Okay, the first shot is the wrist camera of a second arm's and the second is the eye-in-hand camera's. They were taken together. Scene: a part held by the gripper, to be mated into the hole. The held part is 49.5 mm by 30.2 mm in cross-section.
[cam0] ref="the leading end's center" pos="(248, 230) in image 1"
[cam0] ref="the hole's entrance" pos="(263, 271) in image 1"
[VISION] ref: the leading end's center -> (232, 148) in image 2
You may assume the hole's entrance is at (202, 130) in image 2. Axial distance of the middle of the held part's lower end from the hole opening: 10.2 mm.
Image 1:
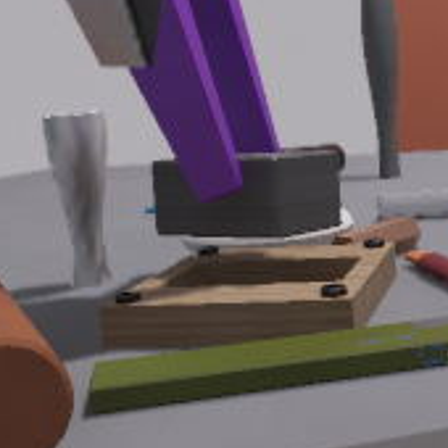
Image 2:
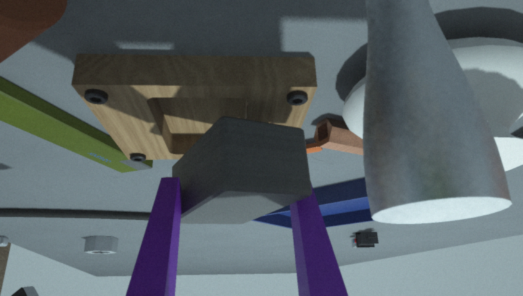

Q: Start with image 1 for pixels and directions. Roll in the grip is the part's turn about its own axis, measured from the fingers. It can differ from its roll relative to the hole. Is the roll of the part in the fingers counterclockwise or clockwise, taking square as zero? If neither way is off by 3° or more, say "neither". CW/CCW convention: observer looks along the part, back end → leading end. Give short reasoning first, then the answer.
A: Across its leading end, its midline runs from (191, 229) to (311, 232)
Square in the fingers, that would run from (172, 233) to (326, 227)
So it's rolled about 25° clockwise
Answer: Clockwise

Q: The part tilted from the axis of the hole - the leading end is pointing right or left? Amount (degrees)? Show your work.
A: Leading end at (248, 230)
20 mm back along its center line: (243, 163)
If it were straight, that would be at (242, 164)
The difference has a component of 1.6 px right
At about 3.4 px/mm, that's 1.6 / 3.4 = 0.5 mm
Its back end leans asin(0.5 / 20) = 1° that way, so its leading end points left
Answer: 1° left

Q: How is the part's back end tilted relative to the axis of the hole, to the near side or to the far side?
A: Far side

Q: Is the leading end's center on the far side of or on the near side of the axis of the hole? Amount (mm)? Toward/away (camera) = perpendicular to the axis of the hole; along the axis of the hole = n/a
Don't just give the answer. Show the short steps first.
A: Image 1: leading end at (248, 230), hole at (263, 271)
Image 2: leading end at (232, 148), hole at (202, 130)
Let g be the gap along the axis, d the offset away from image 1's camera, and s the offset to the right in image 1
s ≈ -3.2 mm
In image 1 it looks 12.5 mm out along the axis: 0.98 g + 0.2 d = 12.5
In image 2 it looks 10.5 mm across the axis (right is positive): 0.92 d + 0.38 s = 10.5
Solving: g = 10.2 mm, d = 12.7 mm
Answer: 12.7 mm to the far side

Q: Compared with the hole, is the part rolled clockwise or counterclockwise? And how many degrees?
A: 25° clockwise

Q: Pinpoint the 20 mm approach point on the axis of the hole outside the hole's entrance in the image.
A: (257, 202)

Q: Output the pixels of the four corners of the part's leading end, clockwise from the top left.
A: (157, 235), (223, 223), (341, 226), (278, 239)

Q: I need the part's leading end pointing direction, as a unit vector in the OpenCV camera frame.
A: [0.06, 1.00, 0.06]

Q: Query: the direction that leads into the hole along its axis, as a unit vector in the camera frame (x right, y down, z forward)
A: [0.08, 0.99, 0.11]

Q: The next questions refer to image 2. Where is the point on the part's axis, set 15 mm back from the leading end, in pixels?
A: (234, 189)

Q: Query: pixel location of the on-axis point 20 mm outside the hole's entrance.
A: (201, 180)

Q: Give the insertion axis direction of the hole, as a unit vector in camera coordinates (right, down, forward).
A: [-0.03, -0.93, 0.36]

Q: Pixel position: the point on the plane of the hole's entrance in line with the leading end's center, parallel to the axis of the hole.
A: (232, 123)

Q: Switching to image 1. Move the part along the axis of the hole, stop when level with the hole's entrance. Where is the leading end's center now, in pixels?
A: (251, 264)

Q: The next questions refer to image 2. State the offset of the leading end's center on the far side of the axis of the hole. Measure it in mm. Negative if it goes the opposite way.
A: -7.4

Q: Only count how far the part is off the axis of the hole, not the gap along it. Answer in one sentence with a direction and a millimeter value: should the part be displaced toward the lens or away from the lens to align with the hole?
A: It should be displaced 7.4 mm away from the lens.
